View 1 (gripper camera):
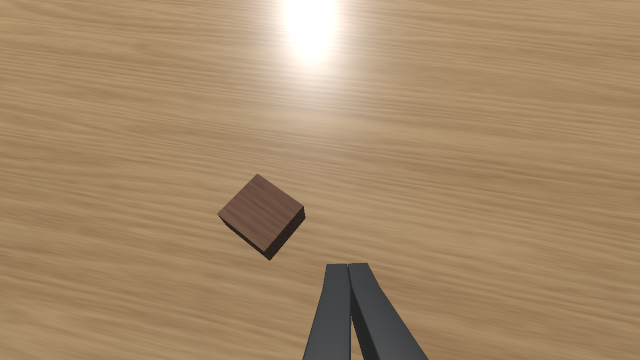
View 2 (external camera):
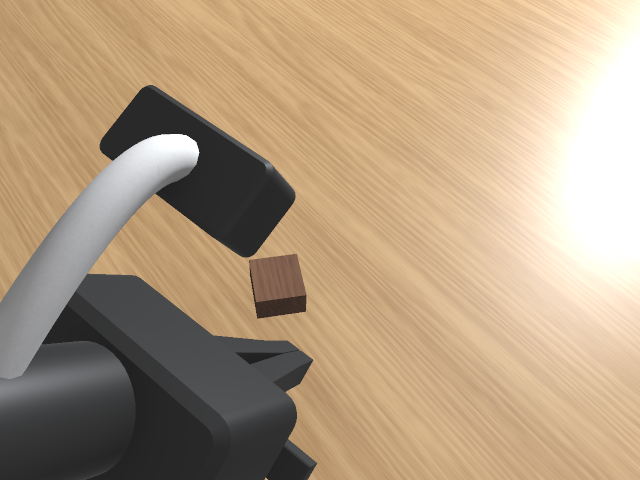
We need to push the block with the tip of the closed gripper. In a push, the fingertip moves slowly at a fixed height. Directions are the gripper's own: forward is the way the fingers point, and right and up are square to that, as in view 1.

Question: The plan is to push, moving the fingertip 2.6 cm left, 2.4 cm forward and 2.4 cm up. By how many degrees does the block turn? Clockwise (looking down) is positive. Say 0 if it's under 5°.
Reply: -33

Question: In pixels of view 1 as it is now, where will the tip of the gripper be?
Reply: (289, 209)
